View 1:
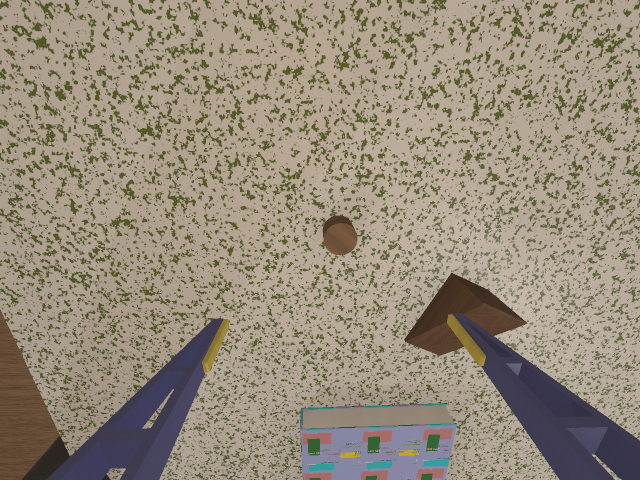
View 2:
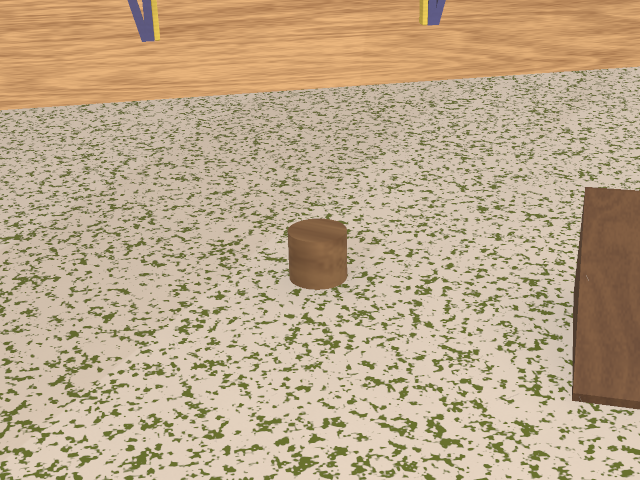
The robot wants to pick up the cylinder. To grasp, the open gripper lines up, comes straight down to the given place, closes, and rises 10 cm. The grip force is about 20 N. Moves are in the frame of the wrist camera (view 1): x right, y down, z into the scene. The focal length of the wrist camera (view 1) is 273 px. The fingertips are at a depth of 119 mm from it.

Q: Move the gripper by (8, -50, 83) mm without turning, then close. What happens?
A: A finger catches its edge, and pushes it aside.

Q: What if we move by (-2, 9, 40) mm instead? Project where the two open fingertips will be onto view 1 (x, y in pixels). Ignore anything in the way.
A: (248, 317) and (411, 313)

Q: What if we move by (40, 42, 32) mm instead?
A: (321, 381) and (492, 377)

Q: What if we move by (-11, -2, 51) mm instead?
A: (238, 294) and (391, 291)

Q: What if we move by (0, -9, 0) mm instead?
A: (229, 300) and (447, 296)
